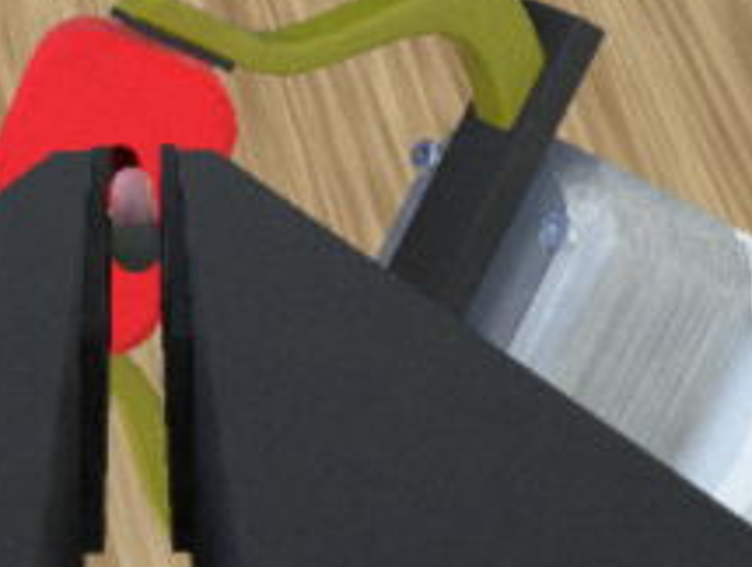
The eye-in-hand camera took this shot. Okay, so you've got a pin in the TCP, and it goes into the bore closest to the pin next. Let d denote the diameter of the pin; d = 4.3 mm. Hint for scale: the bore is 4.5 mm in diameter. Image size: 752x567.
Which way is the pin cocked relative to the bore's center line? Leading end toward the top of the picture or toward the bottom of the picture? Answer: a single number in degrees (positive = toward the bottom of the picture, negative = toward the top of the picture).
4

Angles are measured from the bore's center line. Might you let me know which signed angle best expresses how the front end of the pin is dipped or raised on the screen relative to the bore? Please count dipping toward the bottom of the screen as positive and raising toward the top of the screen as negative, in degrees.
+4°

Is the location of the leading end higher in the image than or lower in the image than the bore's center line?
Lower

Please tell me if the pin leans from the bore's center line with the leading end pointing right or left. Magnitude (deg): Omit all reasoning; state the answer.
0 degrees
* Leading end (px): (131, 188)
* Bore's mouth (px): (119, 166)
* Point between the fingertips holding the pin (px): (135, 227)
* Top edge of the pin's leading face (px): (131, 168)
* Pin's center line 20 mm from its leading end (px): (133, 218)
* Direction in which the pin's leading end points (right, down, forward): [-0.02, 0.01, 1.00]
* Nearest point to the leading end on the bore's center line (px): (119, 181)
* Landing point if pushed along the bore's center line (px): (131, 172)
